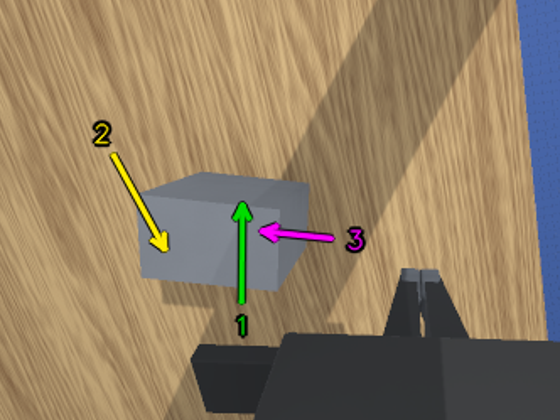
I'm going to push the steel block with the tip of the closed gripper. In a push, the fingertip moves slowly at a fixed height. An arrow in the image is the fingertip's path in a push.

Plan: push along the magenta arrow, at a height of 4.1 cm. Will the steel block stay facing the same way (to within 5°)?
Yes.
